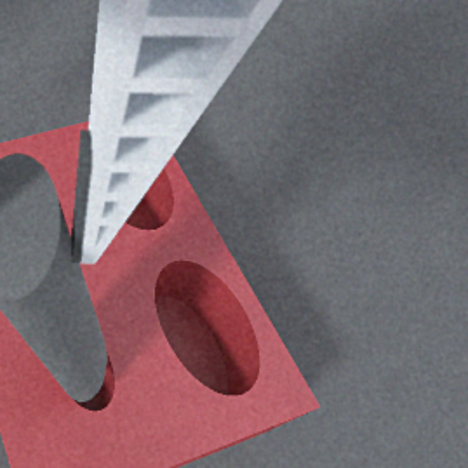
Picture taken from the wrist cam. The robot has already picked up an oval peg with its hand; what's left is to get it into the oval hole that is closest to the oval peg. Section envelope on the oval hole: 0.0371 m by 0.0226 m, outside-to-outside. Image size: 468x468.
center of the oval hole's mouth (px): (83, 365)
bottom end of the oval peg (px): (80, 355)
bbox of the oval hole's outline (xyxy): [53, 324, 114, 411]
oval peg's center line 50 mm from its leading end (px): (60, 314)
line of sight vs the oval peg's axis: 15.7°
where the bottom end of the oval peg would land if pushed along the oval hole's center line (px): (78, 365)
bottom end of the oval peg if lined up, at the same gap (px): (87, 355)
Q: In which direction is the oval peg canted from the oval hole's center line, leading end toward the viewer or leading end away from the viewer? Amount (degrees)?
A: away, 6.2°
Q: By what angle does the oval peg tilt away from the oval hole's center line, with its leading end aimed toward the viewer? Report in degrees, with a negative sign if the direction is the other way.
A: -6.2
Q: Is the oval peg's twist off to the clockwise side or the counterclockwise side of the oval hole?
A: clockwise
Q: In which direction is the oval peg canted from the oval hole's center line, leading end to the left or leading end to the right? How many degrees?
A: right, 10.6°
